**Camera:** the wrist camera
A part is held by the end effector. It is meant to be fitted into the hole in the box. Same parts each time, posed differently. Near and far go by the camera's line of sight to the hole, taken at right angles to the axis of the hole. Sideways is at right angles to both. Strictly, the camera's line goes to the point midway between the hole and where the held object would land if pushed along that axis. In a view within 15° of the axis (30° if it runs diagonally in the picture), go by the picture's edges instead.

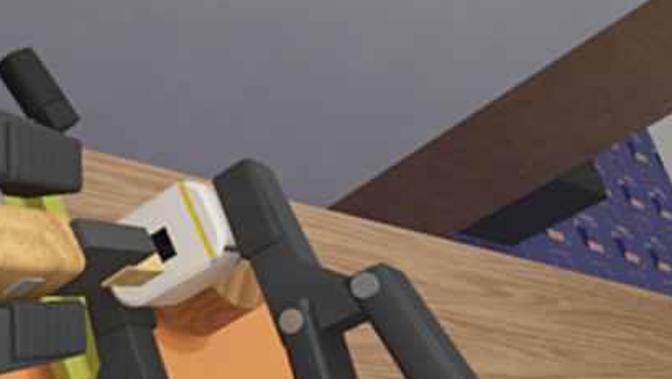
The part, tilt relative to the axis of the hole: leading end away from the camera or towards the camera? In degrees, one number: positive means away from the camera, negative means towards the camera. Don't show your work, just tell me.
0
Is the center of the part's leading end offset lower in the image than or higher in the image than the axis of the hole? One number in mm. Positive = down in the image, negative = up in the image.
4
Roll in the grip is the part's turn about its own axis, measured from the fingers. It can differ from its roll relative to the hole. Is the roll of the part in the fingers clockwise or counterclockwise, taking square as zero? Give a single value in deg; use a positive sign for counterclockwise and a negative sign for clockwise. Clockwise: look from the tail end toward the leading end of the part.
27

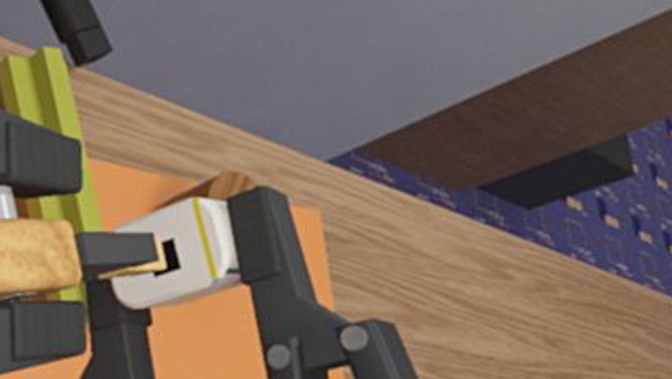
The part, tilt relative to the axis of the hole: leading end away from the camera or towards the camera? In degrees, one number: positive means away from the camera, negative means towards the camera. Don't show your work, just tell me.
0
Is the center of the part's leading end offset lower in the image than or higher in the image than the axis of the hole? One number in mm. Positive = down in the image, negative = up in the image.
0
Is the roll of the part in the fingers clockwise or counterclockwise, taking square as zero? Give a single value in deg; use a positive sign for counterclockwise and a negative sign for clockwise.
10

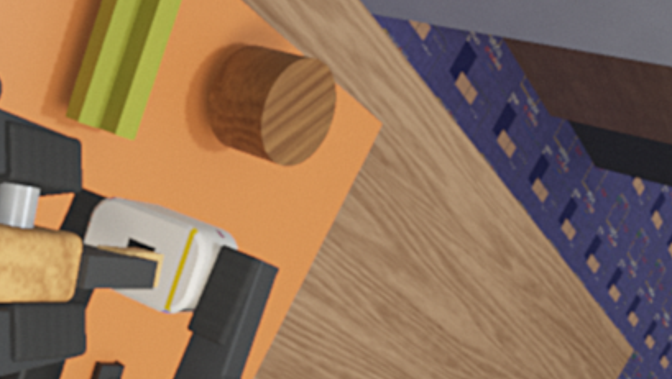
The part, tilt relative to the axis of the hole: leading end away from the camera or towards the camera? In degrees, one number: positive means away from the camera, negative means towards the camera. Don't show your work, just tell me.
0
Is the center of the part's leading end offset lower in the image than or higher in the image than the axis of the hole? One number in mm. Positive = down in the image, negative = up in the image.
2
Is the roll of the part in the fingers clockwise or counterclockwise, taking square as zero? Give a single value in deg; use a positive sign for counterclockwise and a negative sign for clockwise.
-14

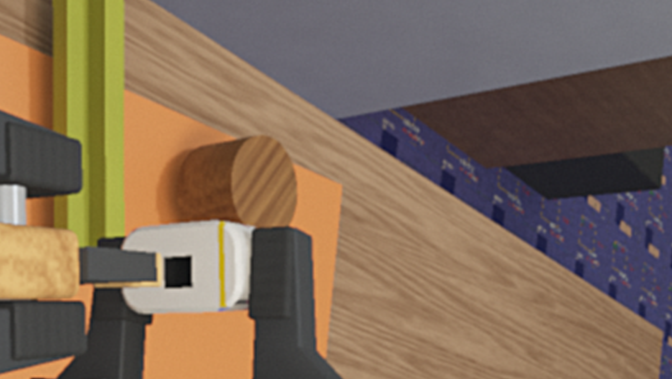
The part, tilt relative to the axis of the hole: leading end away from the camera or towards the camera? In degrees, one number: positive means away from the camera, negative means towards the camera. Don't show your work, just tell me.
0
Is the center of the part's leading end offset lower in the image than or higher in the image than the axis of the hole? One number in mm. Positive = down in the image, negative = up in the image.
0
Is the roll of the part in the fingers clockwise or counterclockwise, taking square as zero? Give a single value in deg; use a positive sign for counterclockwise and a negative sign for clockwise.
0

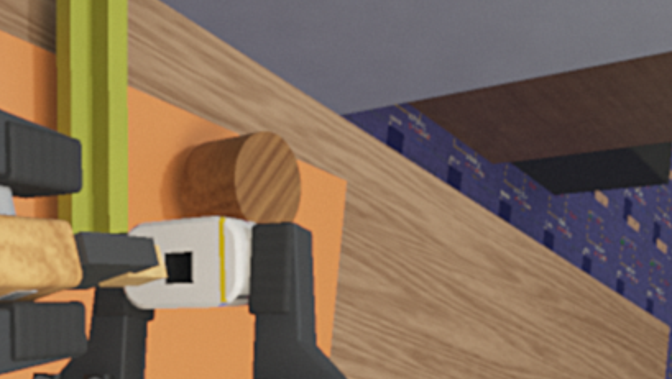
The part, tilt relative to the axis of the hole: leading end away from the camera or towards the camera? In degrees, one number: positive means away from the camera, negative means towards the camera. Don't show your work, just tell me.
0
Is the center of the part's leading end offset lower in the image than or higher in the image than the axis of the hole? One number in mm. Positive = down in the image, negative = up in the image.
0
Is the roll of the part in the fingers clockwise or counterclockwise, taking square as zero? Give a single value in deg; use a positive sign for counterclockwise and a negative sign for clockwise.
14

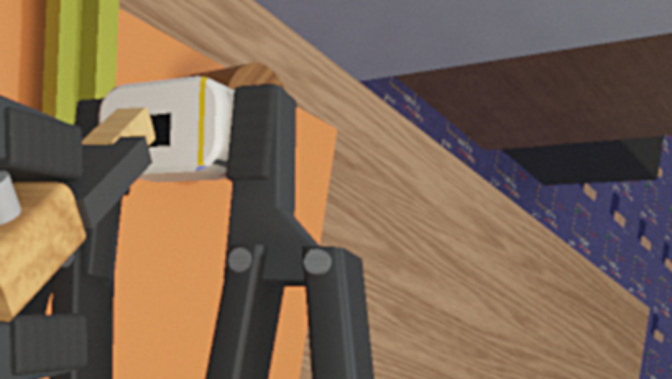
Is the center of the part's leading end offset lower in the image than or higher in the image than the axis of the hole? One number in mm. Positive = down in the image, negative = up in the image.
-1
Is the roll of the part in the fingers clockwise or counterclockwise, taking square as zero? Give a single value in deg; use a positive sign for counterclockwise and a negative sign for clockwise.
-6

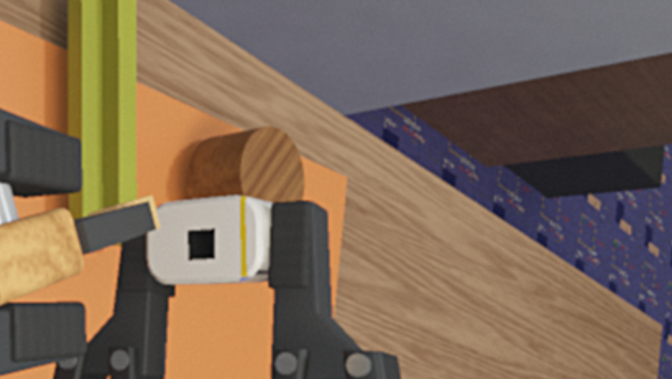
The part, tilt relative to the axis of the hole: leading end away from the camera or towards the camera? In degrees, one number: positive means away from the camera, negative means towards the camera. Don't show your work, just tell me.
3
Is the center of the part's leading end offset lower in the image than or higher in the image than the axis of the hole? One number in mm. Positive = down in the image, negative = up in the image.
-5
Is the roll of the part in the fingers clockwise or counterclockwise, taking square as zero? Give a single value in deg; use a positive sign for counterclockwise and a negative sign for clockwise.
8

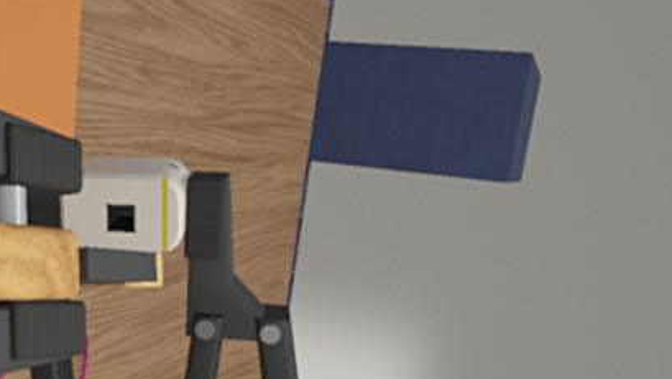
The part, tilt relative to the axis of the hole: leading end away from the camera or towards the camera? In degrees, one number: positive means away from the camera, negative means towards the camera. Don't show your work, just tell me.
10
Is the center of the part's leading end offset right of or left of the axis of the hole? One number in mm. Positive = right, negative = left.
10
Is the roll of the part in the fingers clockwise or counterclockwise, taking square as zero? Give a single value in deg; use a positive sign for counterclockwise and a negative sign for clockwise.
0
